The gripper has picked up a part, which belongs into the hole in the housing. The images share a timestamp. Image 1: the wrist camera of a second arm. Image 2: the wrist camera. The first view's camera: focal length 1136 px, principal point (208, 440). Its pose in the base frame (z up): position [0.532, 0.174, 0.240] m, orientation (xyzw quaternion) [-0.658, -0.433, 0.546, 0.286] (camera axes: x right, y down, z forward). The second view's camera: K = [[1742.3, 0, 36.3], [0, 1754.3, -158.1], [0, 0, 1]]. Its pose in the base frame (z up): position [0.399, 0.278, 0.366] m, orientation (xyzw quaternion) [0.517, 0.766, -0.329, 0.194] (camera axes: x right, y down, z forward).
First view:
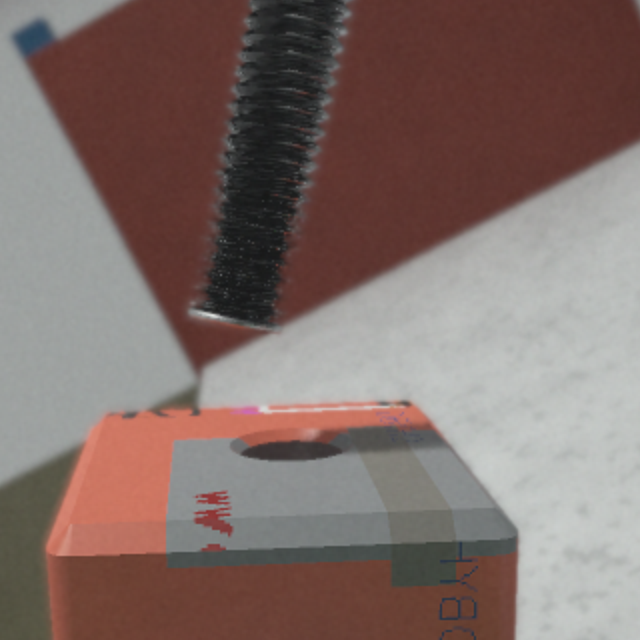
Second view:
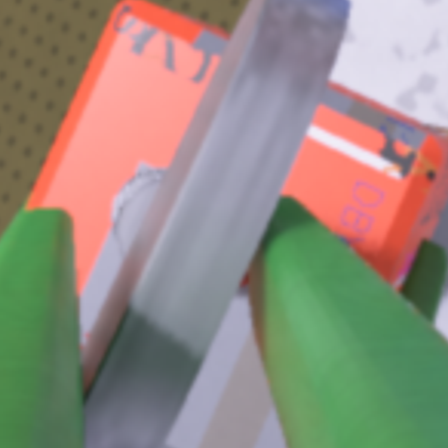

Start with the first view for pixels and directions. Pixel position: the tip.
(234, 325)
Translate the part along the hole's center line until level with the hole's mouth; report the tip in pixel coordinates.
(238, 444)
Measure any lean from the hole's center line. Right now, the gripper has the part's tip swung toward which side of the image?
Left
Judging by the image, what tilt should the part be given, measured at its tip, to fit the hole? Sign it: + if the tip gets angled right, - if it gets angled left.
13°
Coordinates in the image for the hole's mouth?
(291, 443)
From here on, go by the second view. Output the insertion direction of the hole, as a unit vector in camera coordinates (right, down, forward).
[0.29, 0.17, 0.94]
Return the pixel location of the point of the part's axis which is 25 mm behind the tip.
(171, 229)
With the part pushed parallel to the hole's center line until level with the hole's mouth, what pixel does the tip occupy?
(183, 212)
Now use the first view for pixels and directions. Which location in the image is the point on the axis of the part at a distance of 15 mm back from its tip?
(266, 172)
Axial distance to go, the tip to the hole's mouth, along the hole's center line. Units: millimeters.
12.2 mm
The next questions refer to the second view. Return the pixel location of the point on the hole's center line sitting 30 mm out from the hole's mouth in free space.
(165, 254)
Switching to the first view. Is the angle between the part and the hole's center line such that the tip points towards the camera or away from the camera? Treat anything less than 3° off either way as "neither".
towards
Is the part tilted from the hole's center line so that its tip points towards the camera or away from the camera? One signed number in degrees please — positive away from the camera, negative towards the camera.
-7
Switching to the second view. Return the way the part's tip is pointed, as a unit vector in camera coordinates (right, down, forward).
[0.03, 0.16, 0.99]
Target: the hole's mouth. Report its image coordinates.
(226, 238)
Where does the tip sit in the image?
(159, 216)
